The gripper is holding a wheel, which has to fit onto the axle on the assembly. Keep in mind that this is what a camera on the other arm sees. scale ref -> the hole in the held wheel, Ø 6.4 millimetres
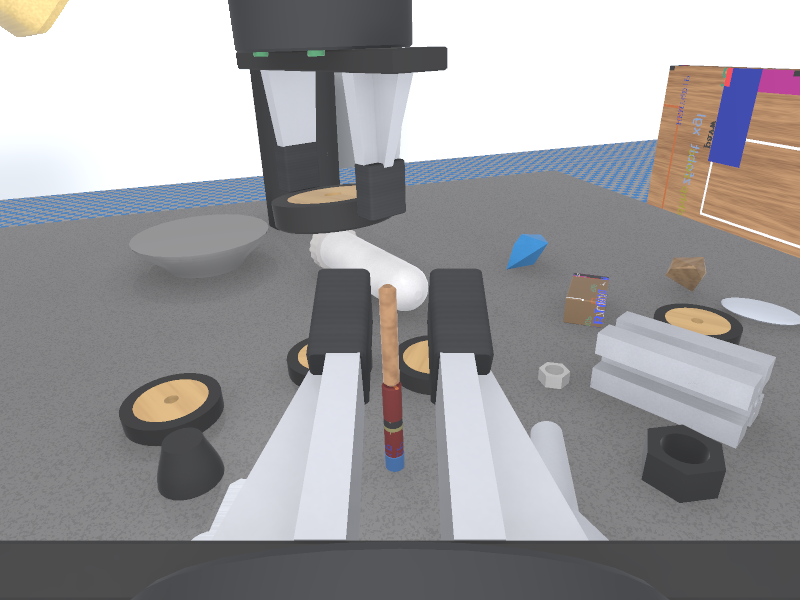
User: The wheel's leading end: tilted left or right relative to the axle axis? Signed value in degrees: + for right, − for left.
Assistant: 3.8
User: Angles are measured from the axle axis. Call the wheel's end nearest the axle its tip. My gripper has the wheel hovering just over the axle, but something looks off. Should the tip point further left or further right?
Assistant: Further left.
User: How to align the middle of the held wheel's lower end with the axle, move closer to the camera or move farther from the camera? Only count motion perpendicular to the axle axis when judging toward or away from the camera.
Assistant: closer
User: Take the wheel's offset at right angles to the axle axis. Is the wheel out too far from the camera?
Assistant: Yes
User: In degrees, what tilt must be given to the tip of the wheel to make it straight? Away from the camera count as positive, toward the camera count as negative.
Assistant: +5.1°
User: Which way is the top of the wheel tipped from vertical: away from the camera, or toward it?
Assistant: away
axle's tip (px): (387, 286)
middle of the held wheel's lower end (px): (336, 219)
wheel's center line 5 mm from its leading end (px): (334, 205)
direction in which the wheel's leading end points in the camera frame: [0.10, 0.93, 0.35]
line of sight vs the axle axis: 66.0°
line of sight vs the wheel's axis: 78.6°
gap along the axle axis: 16.8 mm
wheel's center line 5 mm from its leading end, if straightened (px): (335, 205)
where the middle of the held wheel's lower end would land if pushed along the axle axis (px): (340, 261)
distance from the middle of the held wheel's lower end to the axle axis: 29.7 mm
